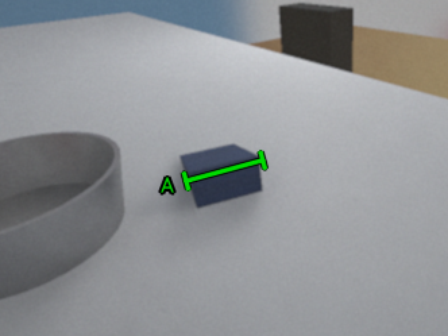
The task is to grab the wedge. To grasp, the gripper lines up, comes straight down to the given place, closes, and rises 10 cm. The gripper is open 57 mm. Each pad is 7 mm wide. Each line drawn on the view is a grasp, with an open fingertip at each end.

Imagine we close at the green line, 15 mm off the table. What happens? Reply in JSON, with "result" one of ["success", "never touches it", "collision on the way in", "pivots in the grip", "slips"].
{"result": "success"}
